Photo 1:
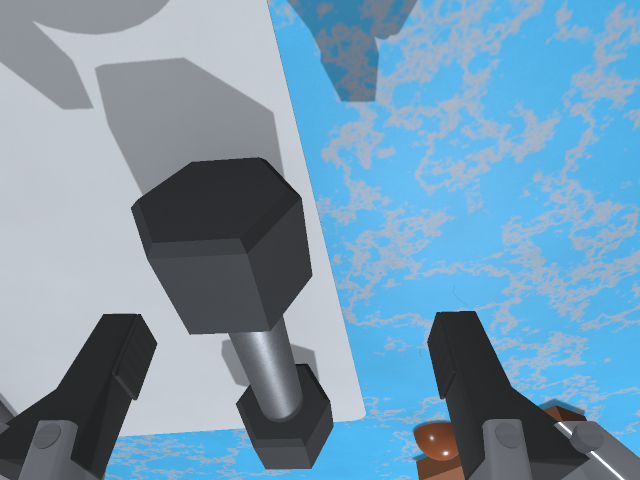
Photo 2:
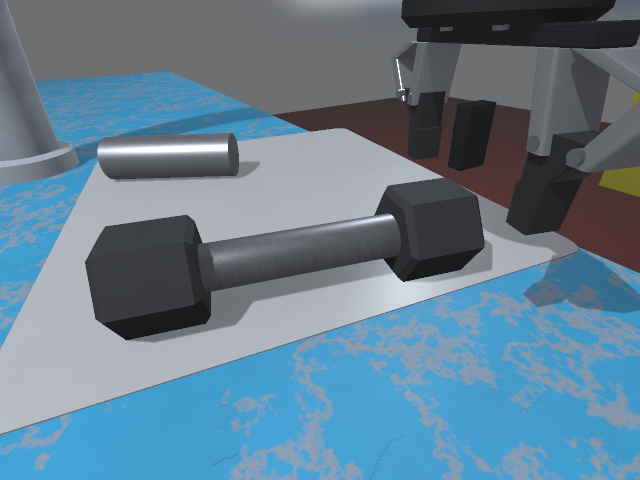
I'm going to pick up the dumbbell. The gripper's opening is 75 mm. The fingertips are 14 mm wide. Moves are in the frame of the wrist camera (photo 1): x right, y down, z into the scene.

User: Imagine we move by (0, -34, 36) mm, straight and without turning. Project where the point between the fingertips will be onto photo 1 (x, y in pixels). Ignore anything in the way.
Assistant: (298, 211)

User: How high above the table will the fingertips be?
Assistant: 10 mm

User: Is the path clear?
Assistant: No

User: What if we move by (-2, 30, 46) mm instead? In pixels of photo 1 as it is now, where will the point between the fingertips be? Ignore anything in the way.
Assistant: (294, 377)

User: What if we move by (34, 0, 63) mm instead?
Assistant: (379, 294)

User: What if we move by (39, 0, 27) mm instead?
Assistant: (411, 309)

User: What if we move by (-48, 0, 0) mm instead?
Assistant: (110, 328)

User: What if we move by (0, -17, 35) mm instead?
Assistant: (297, 259)

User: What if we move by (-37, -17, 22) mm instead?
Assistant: (180, 260)

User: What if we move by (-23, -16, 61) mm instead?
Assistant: (246, 257)
